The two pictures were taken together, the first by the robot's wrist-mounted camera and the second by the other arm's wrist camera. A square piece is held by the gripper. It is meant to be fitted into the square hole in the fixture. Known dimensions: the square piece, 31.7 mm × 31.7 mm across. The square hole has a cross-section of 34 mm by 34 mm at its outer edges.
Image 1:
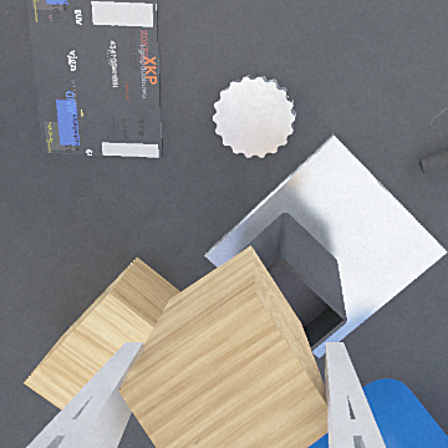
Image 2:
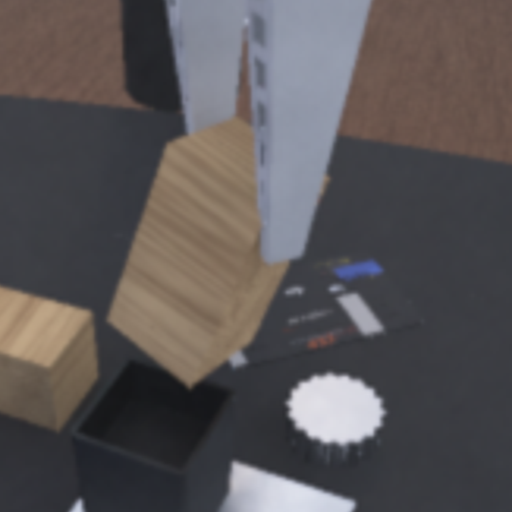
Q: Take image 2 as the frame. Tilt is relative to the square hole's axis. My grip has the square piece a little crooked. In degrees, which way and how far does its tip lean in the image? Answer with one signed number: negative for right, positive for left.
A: 18°
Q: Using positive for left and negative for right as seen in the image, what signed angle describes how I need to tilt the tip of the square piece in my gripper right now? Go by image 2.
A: -18°
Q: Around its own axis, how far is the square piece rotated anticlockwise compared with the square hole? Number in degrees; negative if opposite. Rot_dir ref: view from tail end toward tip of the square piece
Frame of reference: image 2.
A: -13
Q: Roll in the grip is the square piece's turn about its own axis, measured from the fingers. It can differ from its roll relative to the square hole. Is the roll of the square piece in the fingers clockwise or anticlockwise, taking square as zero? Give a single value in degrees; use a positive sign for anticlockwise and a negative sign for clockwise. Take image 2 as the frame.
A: 33
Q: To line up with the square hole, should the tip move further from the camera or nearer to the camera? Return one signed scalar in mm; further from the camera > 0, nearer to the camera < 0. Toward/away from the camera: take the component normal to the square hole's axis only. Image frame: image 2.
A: -17.6
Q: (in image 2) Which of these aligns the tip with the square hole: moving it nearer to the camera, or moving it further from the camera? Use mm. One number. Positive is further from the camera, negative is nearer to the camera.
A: -17.6
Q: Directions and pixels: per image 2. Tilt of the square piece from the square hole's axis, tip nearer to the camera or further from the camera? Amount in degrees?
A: Further, 2°
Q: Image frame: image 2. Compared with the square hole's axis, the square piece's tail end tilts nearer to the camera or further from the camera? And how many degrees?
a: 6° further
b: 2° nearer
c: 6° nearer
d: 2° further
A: b
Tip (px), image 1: (236, 311)
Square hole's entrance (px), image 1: (280, 319)
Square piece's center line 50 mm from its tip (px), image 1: (233, 382)
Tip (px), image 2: (180, 331)
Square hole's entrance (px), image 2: (154, 411)
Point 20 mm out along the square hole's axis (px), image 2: (152, 360)
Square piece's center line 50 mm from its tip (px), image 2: (237, 194)
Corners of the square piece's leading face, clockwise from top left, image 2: (107, 320), (172, 281), (251, 341), (189, 387)
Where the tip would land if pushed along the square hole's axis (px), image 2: (181, 369)
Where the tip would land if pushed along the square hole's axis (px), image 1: (242, 286)
